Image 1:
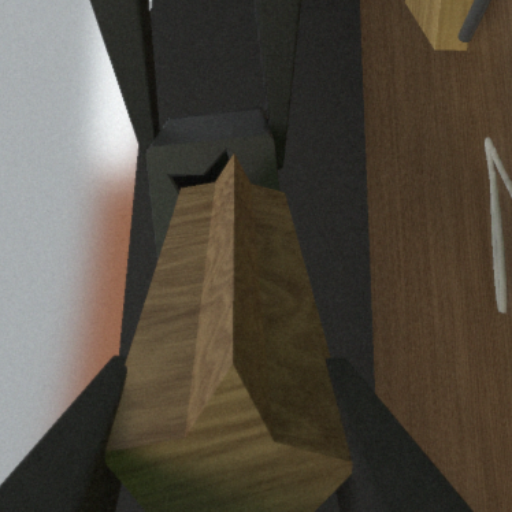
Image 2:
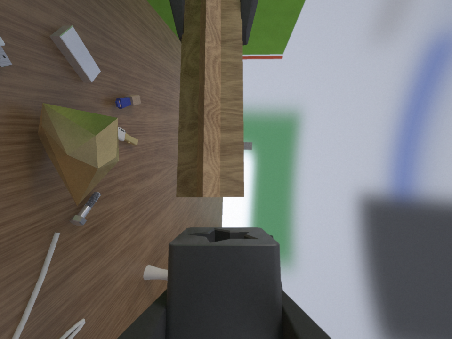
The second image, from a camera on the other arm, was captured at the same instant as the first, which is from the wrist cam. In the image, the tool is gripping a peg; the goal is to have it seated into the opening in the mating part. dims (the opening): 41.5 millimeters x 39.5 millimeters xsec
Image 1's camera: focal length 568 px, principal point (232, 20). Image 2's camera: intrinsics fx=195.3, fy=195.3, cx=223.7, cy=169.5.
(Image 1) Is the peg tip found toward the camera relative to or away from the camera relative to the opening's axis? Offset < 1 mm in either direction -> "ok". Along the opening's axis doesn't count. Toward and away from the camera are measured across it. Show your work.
Image 1: tip at (232, 207), opening at (215, 202)
Image 2: tip at (211, 197), opening at (224, 234)
Let g be the gap along the axis, d the offset away from image 1's camera, and s the offset to the right in image 1
s ≈ 6.6 mm
In image 1 it looks 1.3 mm out along the axis: 0.31 g + 0.95 d - 0.04 s = 1.3
In image 2 it looks 21.0 mm out along the axis: 0.98 g + 0.18 d + 0.03 s = 21.0
Solving: g = 22.3 mm, d = -5.6 mm
Final answer: Toward

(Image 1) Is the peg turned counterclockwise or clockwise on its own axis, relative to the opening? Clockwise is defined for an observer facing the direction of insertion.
Counterclockwise

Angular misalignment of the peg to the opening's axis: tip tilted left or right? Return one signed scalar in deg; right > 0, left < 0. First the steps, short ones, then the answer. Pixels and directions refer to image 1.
Tip at (232, 207)
50 mm back along its center line: (231, 264)
If it were straight, that would be at (231, 264)
The difference has a component of 0.3 px left
At about 3.41 px/mm, that's 0.3 / 3.41 = 0.1 mm
Its back end leans asin(0.1 / 50) = 0° that way
Final answer: 0

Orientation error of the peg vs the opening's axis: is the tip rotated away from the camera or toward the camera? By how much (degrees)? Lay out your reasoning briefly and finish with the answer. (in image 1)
Tip at (232, 207)
50 mm back along its center line: (231, 264)
If it were straight, that would be at (231, 264)
The difference has a component of 0.4 px away from the camera
At about 3.4 px/mm, that's 0.4 / 3.4 = 0.1 mm
Its back end leans asin(0.1 / 50) = 0° that way
Final answer: 0 deg

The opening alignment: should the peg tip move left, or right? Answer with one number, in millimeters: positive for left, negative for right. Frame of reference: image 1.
6.6

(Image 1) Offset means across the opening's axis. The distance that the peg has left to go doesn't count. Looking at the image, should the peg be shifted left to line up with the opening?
Yes

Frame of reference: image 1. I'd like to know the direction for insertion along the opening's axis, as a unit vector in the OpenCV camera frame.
[0.00, -0.01, 1.00]

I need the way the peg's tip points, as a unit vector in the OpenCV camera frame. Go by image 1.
[0.00, -0.01, 1.00]

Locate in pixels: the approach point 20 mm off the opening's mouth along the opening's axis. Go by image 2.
(224, 200)

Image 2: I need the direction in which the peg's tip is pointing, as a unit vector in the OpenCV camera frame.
[0.00, 0.99, -0.13]

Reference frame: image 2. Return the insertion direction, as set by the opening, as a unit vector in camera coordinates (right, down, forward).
[0.00, 0.99, -0.13]

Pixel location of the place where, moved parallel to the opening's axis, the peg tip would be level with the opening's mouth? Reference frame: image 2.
(211, 235)

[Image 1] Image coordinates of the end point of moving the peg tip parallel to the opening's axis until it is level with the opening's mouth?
(232, 189)

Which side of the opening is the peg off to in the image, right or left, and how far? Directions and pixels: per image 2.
Left, 7.6 mm

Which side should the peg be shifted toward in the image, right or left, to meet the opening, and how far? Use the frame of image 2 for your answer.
Right, 7.6 mm
